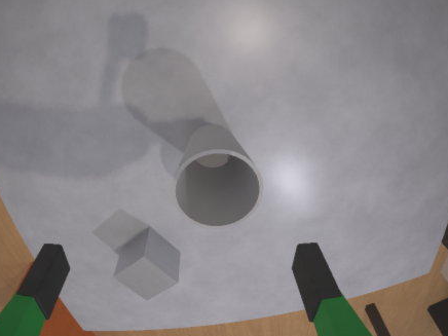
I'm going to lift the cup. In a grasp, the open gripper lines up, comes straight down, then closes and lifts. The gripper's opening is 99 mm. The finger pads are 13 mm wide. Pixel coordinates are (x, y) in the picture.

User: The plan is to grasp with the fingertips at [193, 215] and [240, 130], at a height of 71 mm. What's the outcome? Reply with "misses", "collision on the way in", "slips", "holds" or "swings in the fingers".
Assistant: holds
